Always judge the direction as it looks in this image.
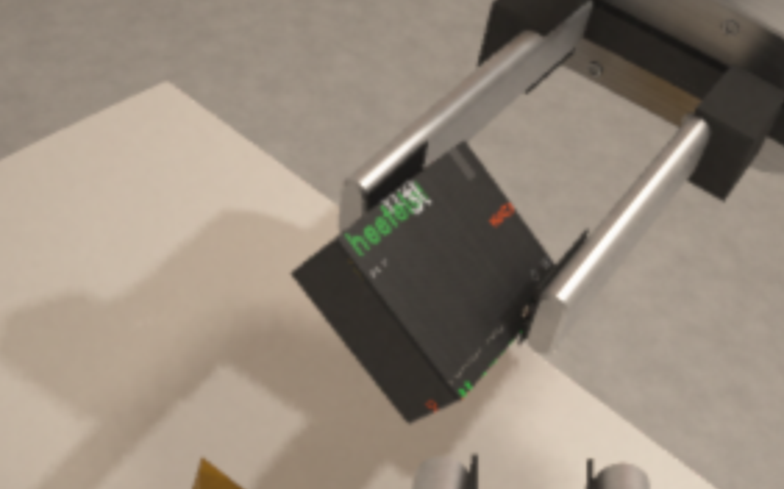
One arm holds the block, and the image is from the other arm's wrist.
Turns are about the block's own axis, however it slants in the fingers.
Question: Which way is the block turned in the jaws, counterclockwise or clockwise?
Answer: clockwise
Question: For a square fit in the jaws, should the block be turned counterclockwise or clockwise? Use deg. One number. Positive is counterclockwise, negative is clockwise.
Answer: 31
